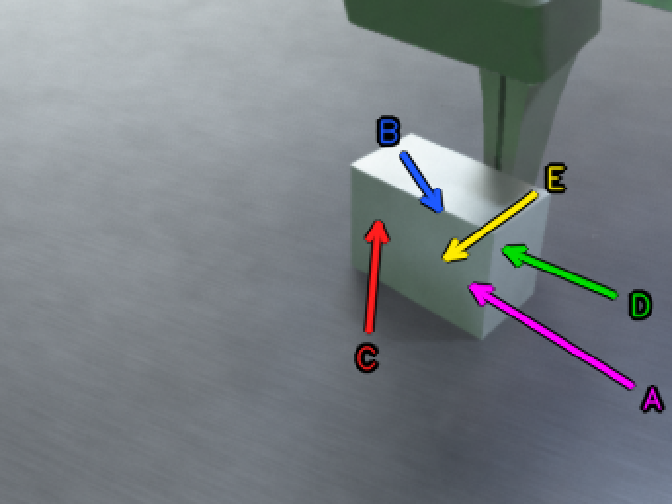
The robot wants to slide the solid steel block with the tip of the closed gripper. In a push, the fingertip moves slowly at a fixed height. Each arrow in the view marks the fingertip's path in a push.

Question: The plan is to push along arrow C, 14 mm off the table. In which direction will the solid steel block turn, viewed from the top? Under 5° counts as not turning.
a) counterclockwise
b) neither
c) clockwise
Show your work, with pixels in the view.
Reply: The push goes from (369, 330) to (378, 224).
In the view, it goes mostly up.
The center of mass is at (444, 231). Projected to the push's height, it's at (443, 247).
The push's line passes left of the center of mass.
Pushing up, left of the center of mass, turns it clockwise.
Answer: c
